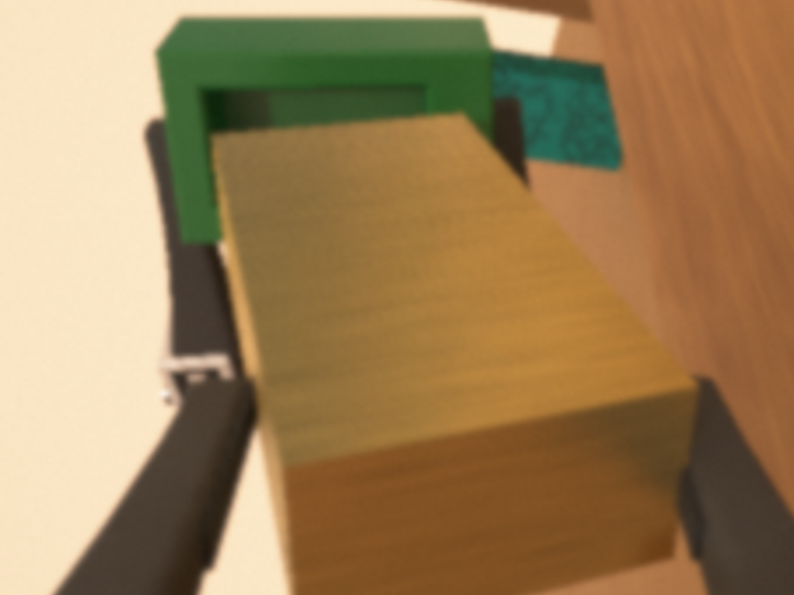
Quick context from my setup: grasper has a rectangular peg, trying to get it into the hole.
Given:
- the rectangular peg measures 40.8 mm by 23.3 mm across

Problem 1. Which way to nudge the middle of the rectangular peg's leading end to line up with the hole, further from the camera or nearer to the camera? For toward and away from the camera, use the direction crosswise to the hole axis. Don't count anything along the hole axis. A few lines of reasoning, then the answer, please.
Tip at (345, 189), hole at (320, 148)
Gap along the axis ≈ 25.7 mm
Pushed straight in, it lands at (351, 133)
Its miss has a component of 19.4 px nearer to the camera
Scale that way ≈ 4.84 px/mm
Offset = 19.4 / 4.84 = 4.0 mm
=> further
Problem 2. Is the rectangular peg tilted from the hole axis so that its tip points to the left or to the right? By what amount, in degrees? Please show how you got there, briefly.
Tip at (345, 189)
50 mm back along its center line: (419, 345)
If it were straight, that would be at (327, 357)
The difference has a component of 89.5 px to the right
At about 8.09 px/mm, that's 89.5 / 8.09 = 11.1 mm
Its rear end leans asin(11.1 / 50) = 13° that way, so its tip points to the left
=> left, 13°
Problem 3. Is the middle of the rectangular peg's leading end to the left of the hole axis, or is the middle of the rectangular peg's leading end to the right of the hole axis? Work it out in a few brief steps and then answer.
Tip at (345, 189), hole at (320, 148)
Gap along the axis ≈ 25.7 mm
Pushed straight in, it lands at (351, 133)
Its miss has a component of 28.7 px to the right
Scale that way ≈ 5.33 px/mm
Offset = 28.7 / 5.33 = 5.4 mm
=> right
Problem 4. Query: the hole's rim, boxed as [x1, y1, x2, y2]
[202, 88, 428, 206]
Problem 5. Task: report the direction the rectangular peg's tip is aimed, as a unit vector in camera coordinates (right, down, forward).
[-0.35, -0.43, 0.83]
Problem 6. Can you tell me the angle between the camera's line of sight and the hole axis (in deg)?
23°
